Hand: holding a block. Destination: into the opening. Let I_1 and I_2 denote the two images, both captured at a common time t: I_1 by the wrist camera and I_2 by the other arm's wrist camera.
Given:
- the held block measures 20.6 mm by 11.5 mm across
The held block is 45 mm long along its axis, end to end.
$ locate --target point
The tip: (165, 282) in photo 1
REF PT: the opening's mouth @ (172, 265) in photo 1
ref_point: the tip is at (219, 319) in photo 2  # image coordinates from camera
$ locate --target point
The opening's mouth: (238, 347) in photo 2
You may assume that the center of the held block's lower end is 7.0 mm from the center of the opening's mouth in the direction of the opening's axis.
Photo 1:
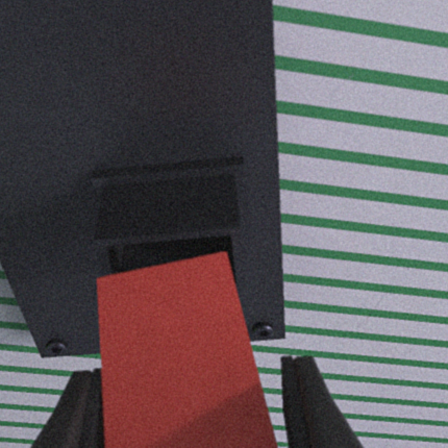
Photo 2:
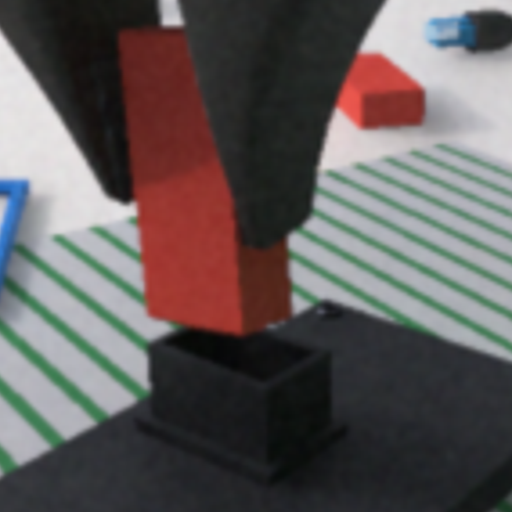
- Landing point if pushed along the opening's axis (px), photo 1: (166, 248)
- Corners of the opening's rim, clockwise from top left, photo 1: (105, 246), (231, 235), (236, 283), (118, 293)
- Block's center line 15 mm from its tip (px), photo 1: (180, 374)
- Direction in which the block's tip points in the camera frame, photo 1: [-0.18, -0.60, 0.78]
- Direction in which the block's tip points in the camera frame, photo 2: [0.04, 0.96, 0.28]
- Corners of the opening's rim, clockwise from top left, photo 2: (160, 342), (214, 315), (316, 352), (263, 383)
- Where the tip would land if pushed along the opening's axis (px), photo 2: (221, 358)

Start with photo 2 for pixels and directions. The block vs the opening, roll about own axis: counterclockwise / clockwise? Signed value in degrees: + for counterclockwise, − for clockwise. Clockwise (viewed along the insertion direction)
-1.1

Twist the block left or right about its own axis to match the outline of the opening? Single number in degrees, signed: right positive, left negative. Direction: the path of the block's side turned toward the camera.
1.1

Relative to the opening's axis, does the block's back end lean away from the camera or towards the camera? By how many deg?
10.5° away

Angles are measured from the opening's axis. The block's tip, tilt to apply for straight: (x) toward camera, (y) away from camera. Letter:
y

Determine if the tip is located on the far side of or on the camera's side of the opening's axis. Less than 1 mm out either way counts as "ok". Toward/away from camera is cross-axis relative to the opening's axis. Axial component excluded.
Camera's side

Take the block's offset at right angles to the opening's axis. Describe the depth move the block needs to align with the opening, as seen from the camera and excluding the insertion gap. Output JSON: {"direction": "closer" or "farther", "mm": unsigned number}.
{"direction": "farther", "mm": 3.5}
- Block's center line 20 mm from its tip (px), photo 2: (209, 193)

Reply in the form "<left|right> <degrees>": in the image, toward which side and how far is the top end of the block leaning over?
left 2.3

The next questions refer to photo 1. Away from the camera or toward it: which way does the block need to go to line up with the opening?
away

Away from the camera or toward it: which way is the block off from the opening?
toward
